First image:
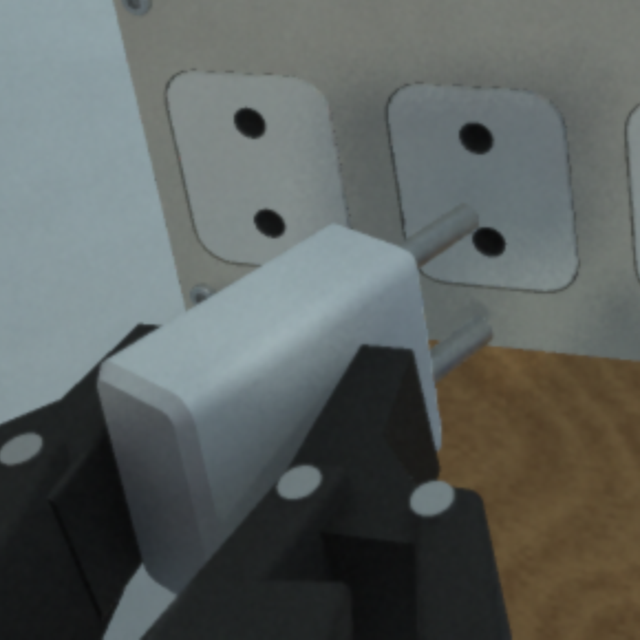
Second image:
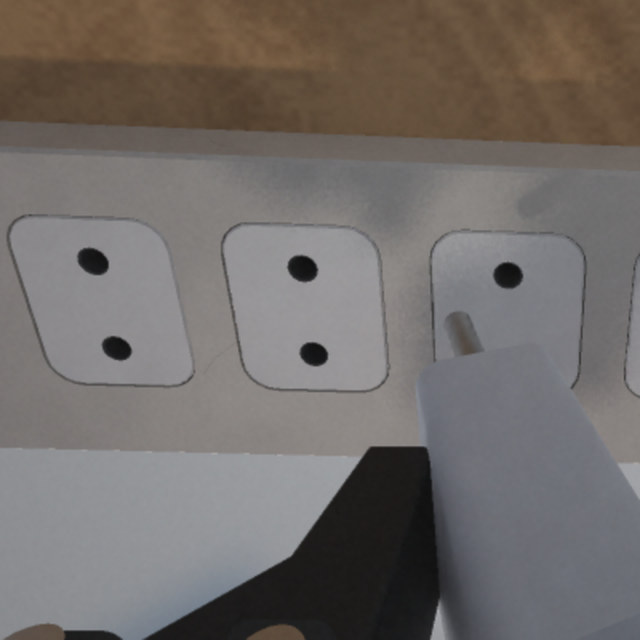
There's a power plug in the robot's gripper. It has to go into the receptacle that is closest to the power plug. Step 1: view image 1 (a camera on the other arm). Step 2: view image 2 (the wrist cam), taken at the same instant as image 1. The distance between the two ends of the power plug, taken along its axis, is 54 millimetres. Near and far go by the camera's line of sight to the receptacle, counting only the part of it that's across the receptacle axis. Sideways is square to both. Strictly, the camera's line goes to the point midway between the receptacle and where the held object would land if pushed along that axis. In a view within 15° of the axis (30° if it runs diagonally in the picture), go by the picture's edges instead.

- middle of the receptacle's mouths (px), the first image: x=482, y=191
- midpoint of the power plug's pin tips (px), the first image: x=477, y=272
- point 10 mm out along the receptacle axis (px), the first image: x=459, y=224
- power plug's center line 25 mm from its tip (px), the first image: x=348, y=364
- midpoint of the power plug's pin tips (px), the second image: x=458, y=372
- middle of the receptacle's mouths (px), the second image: x=507, y=319
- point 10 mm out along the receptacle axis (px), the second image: x=503, y=347
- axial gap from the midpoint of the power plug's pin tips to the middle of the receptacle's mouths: 1.98 cm
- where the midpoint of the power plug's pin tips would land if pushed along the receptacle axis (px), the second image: x=475, y=311
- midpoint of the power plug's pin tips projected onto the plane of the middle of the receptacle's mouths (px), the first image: x=521, y=201
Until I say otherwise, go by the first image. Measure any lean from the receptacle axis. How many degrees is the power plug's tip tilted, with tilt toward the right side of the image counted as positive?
18°
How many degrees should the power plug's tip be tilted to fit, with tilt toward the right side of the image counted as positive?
-18°
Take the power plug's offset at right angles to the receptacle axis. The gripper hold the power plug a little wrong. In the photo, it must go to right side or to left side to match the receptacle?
Left side
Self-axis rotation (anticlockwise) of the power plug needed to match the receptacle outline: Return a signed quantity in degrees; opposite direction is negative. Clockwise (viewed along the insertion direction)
-1
